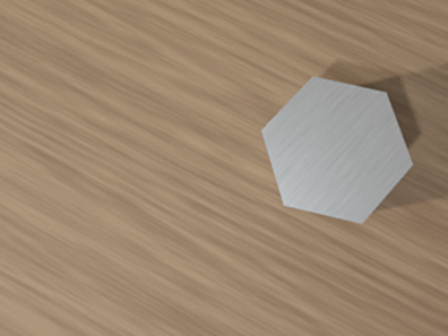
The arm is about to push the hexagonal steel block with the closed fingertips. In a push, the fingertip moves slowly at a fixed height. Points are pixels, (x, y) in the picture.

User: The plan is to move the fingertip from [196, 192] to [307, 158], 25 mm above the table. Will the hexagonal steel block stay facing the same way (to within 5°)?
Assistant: Yes.
